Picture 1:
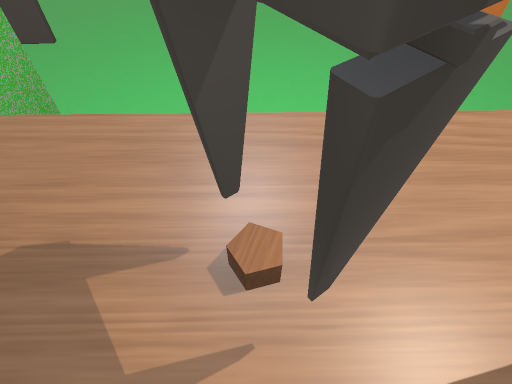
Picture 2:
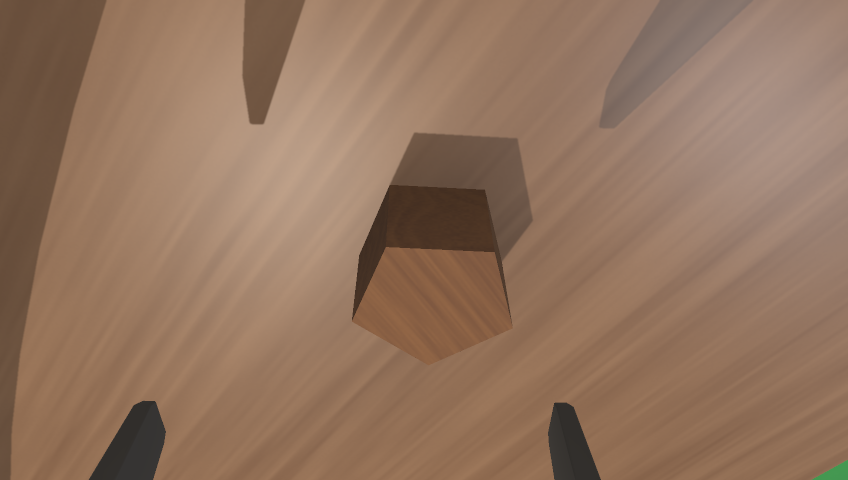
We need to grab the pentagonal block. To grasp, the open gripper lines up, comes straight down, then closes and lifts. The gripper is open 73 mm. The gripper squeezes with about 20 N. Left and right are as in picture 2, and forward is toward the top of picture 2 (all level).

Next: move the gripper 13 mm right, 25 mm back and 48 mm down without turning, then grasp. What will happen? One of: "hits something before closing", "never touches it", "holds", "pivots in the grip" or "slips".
slips
